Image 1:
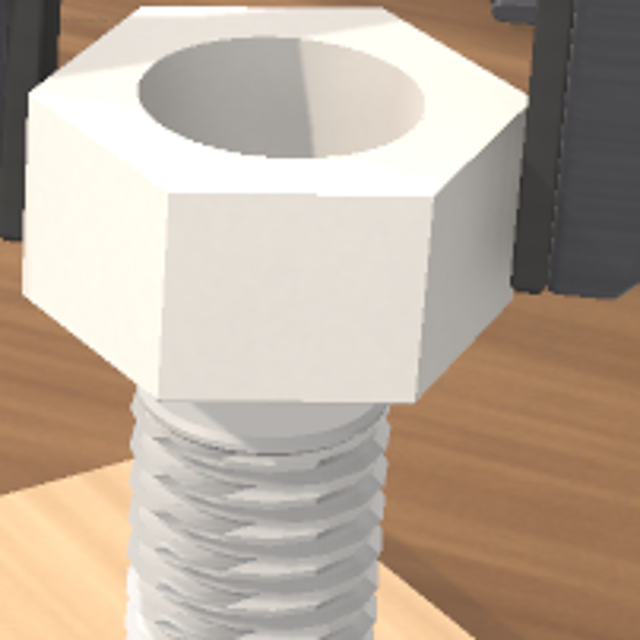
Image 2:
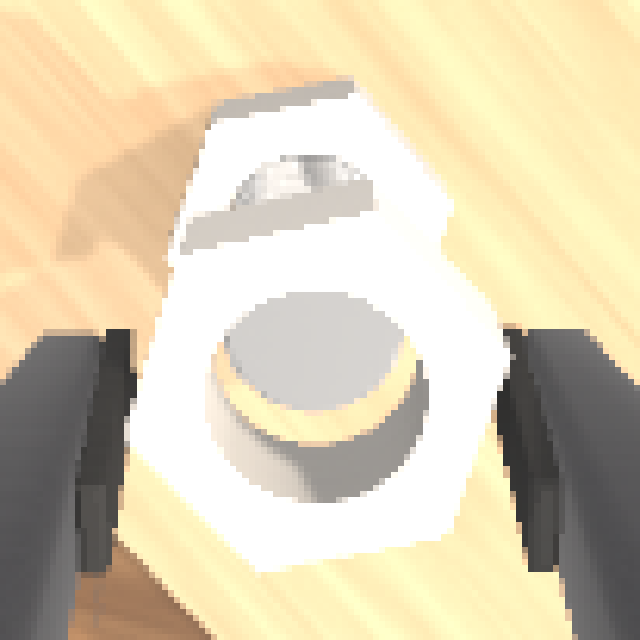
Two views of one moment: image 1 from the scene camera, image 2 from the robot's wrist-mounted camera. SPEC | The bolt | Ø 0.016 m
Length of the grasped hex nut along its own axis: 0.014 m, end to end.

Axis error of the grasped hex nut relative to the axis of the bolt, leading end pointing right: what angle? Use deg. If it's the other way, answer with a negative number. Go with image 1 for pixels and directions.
-0.9
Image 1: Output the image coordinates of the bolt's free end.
x=262, y=378
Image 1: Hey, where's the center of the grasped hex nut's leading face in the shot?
x=266, y=300
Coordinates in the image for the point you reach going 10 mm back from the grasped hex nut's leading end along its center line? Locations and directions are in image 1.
x=277, y=151
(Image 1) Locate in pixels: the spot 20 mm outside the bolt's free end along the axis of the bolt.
x=278, y=78
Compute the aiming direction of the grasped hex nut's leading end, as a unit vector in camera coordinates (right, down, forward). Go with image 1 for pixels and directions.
[-0.01, 0.87, 0.49]
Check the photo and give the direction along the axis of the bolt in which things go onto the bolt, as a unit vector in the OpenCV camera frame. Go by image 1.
[0.00, 0.87, 0.49]
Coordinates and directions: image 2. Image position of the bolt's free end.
x=314, y=327
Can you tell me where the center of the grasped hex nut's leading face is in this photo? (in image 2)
x=315, y=346
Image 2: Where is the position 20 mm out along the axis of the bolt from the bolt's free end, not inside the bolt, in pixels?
x=318, y=401
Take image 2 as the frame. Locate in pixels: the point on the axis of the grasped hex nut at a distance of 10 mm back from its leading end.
x=315, y=383
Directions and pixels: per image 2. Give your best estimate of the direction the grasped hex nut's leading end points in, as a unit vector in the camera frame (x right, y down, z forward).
[0.03, -0.26, 0.96]
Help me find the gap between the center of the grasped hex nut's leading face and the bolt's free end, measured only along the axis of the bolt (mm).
5.3 mm
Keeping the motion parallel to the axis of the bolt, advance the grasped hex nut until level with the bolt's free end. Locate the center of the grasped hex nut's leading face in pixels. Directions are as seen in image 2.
x=314, y=328
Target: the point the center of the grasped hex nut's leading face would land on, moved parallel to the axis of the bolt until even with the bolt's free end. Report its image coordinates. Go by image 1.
x=263, y=377
